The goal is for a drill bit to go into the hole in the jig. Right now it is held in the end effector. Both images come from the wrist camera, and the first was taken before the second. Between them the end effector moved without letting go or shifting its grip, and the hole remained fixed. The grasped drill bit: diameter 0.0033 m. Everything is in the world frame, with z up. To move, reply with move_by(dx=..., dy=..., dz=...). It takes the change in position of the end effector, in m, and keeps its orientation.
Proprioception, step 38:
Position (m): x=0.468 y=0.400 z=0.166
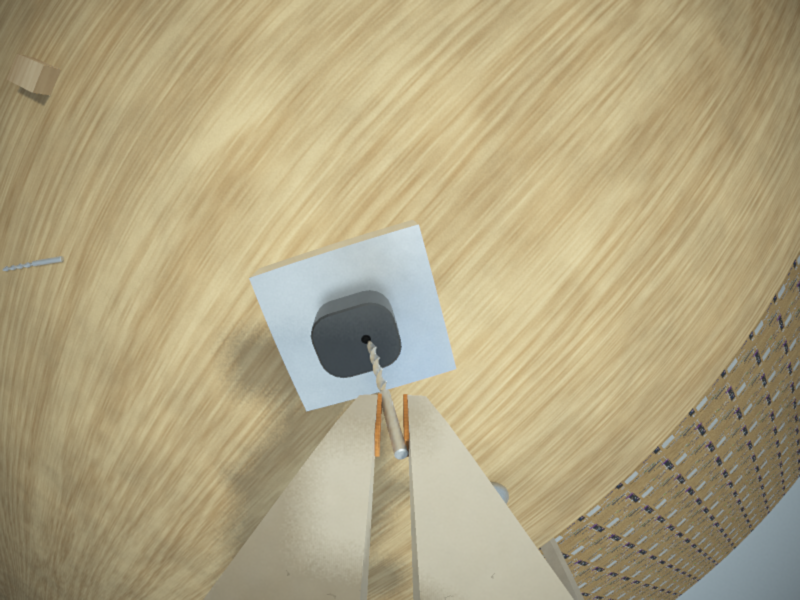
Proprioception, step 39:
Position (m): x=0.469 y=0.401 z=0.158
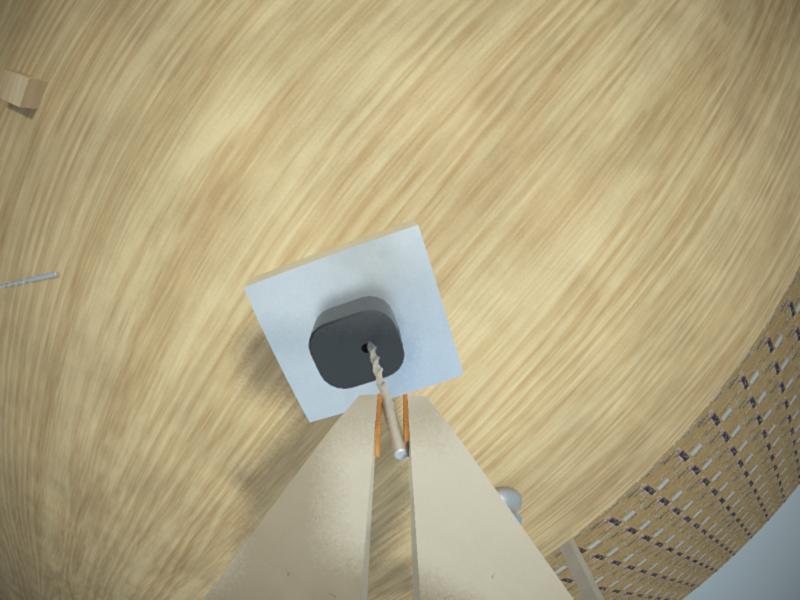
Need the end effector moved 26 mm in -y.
move_by(dx=0.000, dy=-0.026, dz=0.000)

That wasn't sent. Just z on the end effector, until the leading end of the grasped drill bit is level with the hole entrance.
move_by(dx=0.000, dy=0.000, dz=0.000)

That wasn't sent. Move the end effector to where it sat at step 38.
move_by(dx=-0.001, dy=-0.001, dz=0.008)
